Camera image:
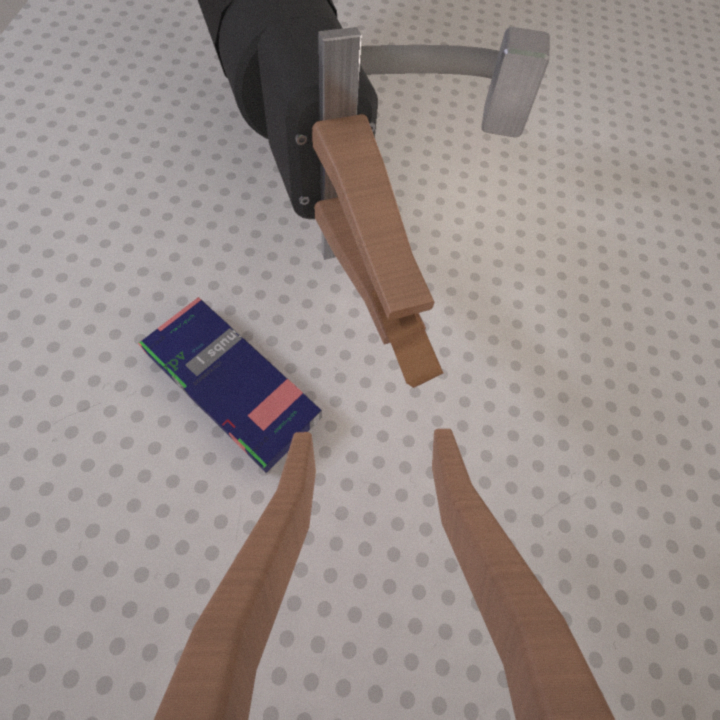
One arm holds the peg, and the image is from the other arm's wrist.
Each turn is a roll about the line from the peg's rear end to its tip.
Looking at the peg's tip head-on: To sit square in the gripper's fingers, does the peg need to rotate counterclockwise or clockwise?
Clockwise
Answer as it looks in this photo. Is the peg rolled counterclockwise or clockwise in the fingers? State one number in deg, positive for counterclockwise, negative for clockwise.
32
